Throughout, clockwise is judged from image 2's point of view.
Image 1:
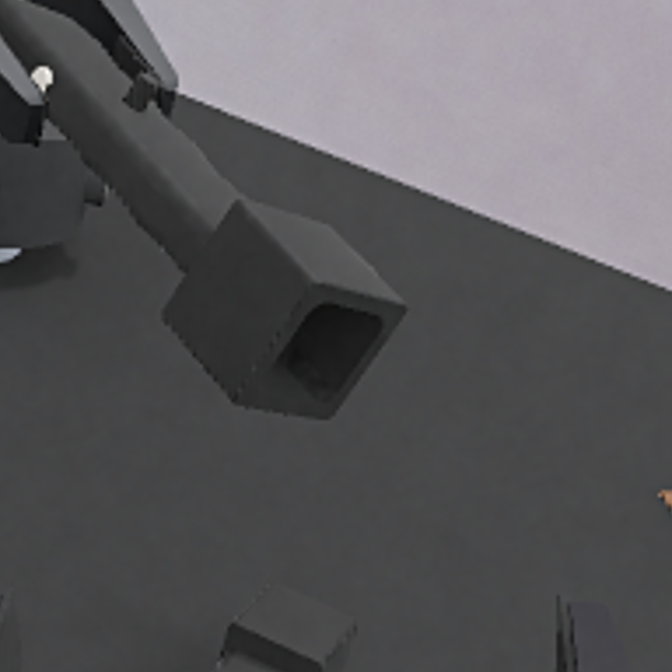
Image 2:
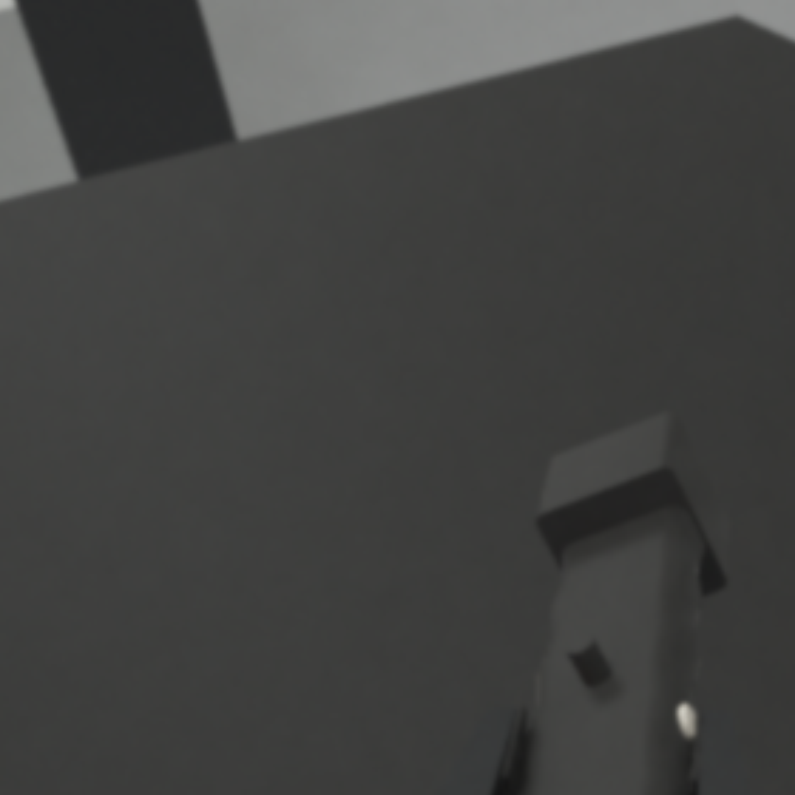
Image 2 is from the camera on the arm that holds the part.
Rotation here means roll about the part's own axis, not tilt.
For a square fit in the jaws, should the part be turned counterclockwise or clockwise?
clockwise
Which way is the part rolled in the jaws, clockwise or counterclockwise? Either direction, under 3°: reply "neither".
counterclockwise
